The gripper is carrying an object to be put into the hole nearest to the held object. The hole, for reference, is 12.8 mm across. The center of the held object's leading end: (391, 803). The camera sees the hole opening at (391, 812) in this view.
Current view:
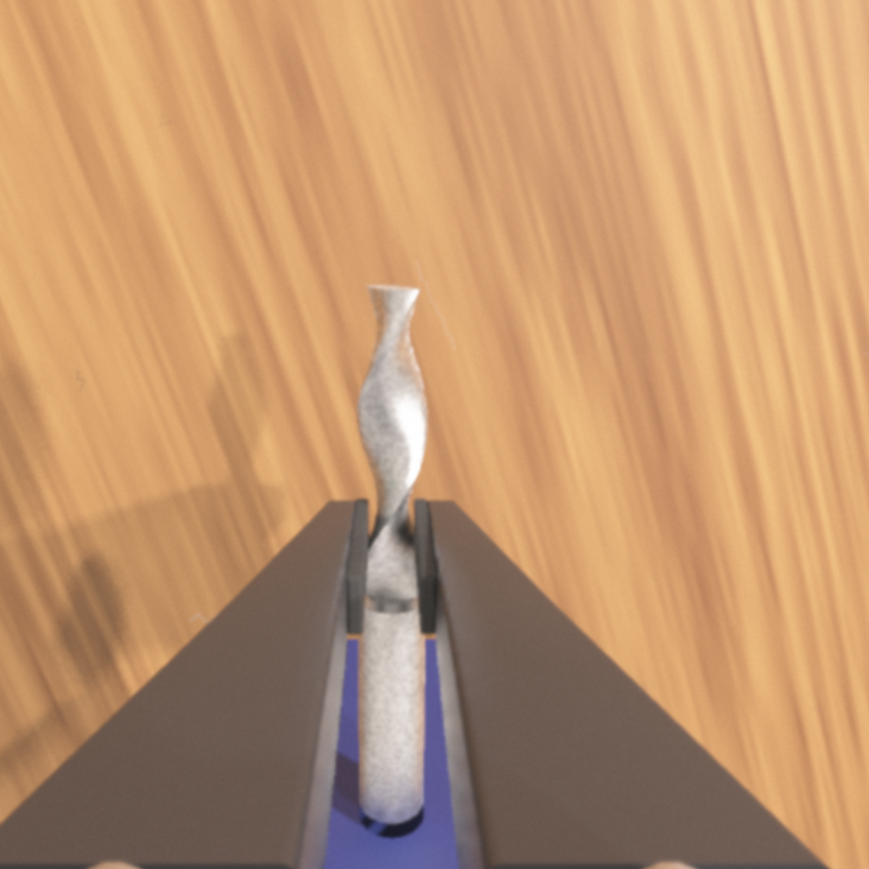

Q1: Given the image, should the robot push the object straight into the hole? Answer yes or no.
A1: Yes. It's lined up and straight, so push it straight in.

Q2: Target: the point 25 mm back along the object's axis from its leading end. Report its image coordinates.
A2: (391, 689)

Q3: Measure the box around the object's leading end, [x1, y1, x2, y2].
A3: [365, 785, 416, 823]

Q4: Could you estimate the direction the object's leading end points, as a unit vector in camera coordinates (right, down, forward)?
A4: [0.00, 0.98, 0.21]

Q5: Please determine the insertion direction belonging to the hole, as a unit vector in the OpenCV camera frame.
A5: [0.00, 0.98, 0.21]

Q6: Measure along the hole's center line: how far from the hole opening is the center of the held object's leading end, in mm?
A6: 2.1 mm

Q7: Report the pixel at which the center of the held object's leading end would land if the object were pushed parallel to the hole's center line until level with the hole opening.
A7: (391, 813)

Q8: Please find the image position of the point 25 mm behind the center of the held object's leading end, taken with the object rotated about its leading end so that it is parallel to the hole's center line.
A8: (391, 689)
